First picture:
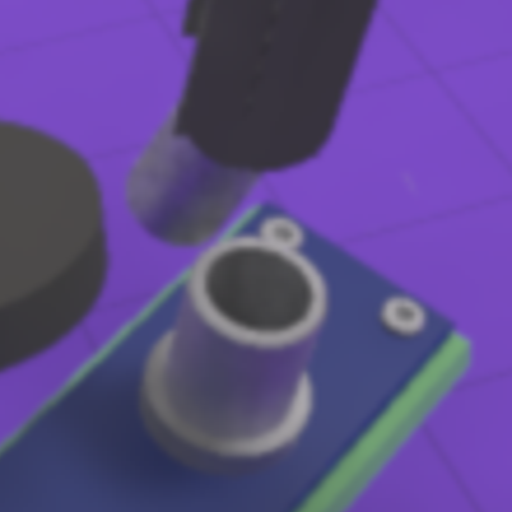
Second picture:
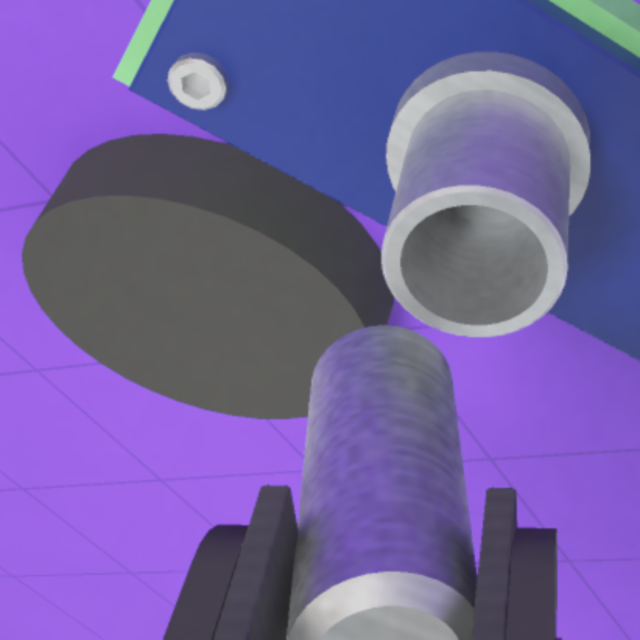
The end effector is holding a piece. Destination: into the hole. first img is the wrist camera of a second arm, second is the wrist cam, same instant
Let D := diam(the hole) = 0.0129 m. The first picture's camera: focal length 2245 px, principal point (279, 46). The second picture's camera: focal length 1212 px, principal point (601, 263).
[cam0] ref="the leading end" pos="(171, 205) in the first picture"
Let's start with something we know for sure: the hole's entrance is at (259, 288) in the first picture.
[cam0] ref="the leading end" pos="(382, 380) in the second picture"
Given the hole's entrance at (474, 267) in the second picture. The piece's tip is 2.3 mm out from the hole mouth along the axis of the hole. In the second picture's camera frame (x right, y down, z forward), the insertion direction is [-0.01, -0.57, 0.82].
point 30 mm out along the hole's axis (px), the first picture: (317, 107)
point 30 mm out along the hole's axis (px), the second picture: (438, 523)
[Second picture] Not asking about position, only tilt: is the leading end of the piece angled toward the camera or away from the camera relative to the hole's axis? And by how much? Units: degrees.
away, 13°
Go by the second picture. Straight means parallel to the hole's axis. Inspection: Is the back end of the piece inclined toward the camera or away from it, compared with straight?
The back end is inclined 13° toward the camera.
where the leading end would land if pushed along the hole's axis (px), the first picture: (167, 218)
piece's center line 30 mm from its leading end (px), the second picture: (385, 588)
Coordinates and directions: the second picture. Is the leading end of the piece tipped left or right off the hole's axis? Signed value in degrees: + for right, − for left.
-7
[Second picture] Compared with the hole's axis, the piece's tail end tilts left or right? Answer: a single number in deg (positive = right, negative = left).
+7
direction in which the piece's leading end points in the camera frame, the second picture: [-0.17, -0.39, 0.91]
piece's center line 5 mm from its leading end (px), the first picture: (187, 184)
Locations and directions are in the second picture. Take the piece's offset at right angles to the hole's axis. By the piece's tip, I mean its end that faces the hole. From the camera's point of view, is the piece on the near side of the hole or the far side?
The far side.
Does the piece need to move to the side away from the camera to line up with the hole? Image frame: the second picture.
No
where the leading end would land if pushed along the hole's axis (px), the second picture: (386, 364)
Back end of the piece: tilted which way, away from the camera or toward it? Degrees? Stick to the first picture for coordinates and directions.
Toward the camera, 7°
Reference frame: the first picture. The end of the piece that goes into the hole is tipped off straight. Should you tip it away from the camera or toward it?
toward
